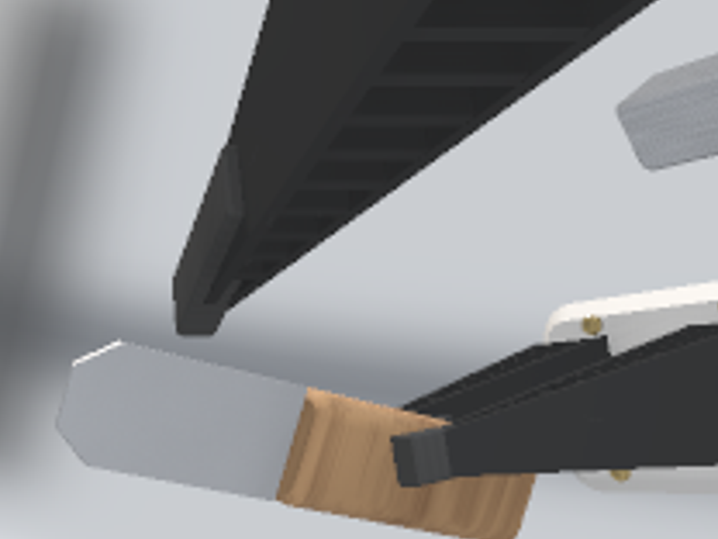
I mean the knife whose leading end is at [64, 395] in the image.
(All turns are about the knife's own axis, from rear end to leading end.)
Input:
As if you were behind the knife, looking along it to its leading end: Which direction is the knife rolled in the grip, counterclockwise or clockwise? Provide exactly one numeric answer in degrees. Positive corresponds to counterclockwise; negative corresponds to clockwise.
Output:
18

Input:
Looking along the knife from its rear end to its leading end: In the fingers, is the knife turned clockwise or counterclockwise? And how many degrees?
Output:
18° counterclockwise

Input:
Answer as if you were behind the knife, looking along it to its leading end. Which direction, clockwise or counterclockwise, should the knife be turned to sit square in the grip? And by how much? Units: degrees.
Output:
18° clockwise
